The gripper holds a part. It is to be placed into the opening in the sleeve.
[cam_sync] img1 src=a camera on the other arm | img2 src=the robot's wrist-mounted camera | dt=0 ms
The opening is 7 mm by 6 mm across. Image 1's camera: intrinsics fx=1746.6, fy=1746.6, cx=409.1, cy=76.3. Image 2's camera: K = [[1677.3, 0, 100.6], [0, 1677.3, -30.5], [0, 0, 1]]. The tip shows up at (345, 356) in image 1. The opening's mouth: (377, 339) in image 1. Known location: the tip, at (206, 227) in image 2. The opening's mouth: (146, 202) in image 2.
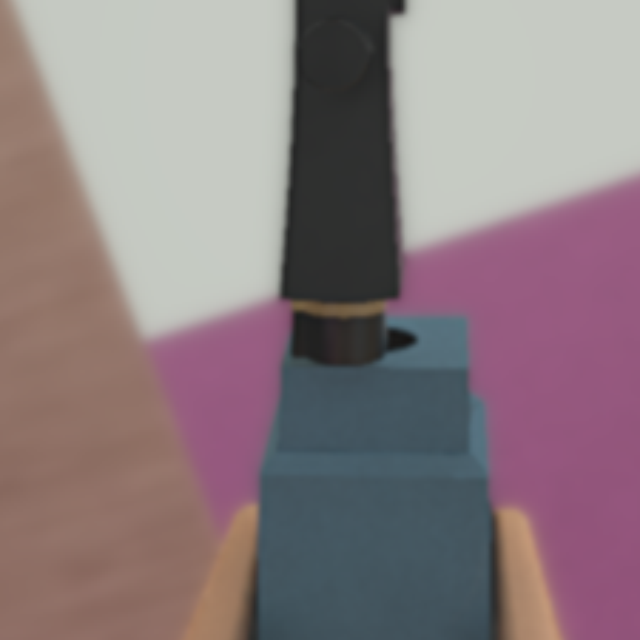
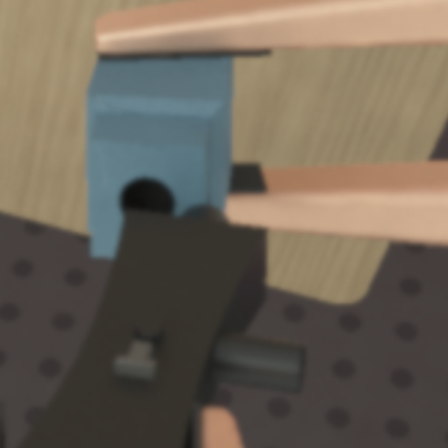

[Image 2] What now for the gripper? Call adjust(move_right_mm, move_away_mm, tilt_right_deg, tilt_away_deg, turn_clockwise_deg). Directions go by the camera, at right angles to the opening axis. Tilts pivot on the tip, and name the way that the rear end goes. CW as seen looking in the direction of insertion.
adjust(-6.5, -1.1, 7, -1, 0)
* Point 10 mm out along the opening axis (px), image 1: (377, 210)
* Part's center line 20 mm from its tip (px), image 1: (345, 77)
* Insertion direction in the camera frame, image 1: [0.00, 0.98, 0.19]
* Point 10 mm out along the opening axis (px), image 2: (136, 252)
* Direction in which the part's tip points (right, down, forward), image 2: [0.26, -0.36, 0.90]
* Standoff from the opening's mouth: 0.9 mm
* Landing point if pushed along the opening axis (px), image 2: (206, 223)
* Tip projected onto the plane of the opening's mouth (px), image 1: (345, 368)
